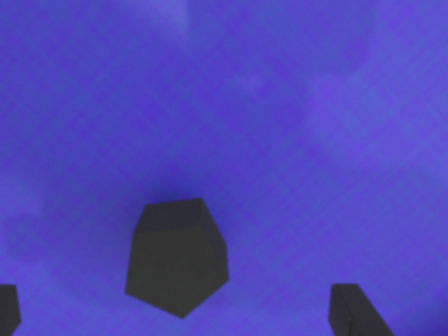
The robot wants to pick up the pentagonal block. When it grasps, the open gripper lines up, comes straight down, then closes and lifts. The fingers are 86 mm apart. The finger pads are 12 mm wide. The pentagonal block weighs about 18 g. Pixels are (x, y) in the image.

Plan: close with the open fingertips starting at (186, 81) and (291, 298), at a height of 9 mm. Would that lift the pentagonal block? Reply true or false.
false
